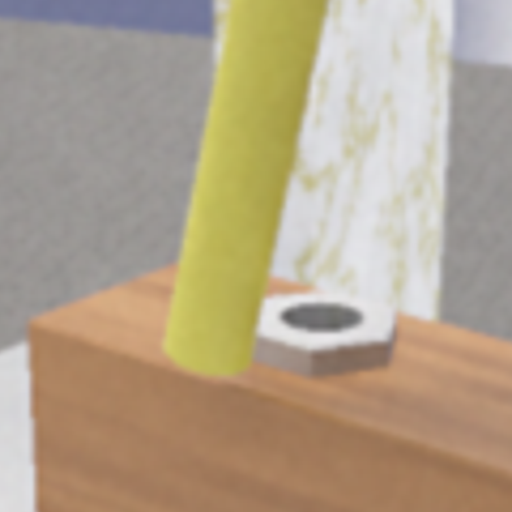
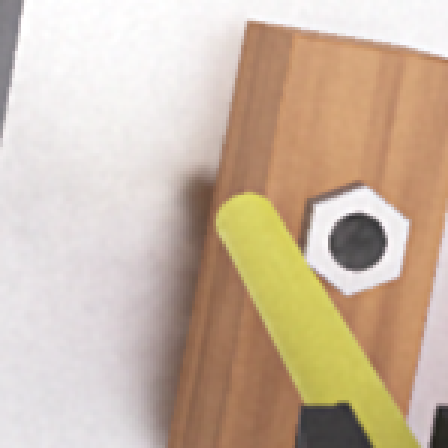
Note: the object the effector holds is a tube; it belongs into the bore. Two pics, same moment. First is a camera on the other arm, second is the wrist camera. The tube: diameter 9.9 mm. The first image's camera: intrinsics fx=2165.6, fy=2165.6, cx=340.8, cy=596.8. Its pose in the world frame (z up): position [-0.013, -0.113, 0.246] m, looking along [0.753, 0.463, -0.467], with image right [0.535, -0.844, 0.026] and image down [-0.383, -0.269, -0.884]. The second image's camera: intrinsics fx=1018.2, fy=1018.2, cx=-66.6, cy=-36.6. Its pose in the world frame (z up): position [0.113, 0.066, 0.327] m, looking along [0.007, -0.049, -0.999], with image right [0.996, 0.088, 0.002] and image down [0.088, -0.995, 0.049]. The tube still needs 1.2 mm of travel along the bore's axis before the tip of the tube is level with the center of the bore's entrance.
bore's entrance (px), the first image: (322, 317)
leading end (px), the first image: (207, 352)
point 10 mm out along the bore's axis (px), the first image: (323, 235)
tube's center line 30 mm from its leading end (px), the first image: (259, 102)
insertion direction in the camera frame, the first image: [-0.03, 0.88, 0.47]
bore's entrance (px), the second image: (357, 242)
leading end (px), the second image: (246, 220)
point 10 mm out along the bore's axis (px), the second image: (383, 261)
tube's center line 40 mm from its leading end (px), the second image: (332, 374)
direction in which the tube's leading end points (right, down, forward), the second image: [0.01, -0.27, 0.96]
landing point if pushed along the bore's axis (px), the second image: (244, 218)
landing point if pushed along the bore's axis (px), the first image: (207, 363)
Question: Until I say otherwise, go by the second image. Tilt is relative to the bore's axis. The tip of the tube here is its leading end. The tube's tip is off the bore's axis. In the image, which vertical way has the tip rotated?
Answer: Up
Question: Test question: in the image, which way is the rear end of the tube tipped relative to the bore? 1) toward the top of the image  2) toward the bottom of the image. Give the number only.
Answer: 2
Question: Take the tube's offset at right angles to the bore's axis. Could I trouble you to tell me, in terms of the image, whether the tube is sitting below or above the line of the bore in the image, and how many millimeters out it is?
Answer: Above, 4.1 mm
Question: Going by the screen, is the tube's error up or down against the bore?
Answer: The error is up on the screen.
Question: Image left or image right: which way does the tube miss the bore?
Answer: Image left
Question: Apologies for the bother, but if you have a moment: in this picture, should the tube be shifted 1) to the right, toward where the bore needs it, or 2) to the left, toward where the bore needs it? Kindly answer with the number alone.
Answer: 1
